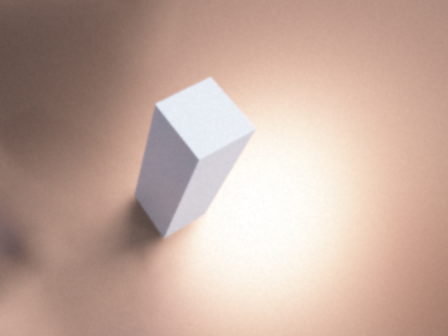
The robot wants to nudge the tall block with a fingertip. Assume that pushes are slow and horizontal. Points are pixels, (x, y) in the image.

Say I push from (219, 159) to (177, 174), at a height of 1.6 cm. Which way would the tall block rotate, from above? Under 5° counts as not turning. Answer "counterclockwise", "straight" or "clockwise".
counterclockwise
